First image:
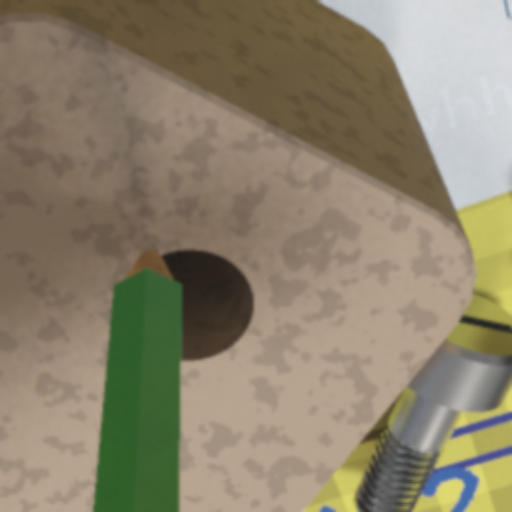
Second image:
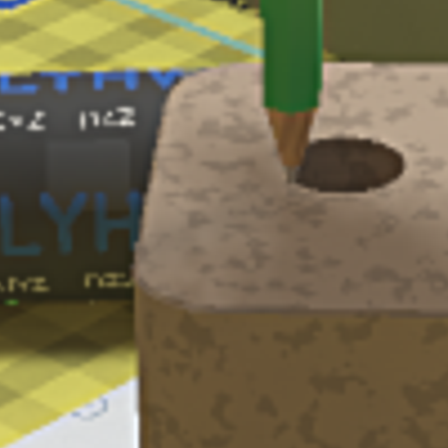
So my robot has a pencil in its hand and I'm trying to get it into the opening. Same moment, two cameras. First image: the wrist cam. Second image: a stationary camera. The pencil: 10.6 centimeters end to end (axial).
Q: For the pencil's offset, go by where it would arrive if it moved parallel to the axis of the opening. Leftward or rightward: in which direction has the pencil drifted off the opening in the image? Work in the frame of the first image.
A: Leftward
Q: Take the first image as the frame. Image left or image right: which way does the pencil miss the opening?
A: Image left
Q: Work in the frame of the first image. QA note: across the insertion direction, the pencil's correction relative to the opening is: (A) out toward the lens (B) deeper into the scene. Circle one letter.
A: B
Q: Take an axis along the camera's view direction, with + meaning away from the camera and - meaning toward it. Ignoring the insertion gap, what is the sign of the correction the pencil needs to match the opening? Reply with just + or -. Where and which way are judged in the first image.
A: +
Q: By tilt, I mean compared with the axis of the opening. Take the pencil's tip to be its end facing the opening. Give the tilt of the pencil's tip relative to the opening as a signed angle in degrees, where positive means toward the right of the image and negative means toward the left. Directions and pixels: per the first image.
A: +1.8°
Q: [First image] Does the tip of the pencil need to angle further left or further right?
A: Further left
